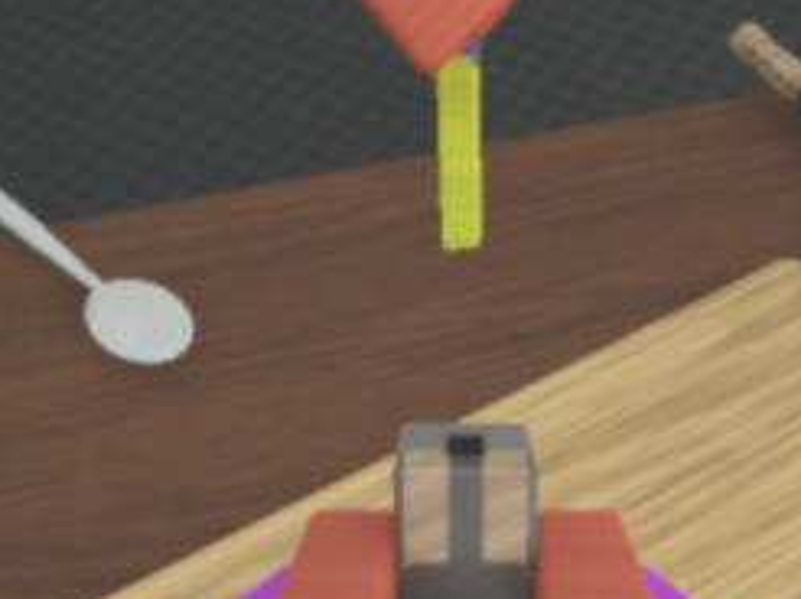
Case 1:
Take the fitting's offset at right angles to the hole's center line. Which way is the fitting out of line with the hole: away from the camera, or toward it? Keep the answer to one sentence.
It is out of line away from the camera.
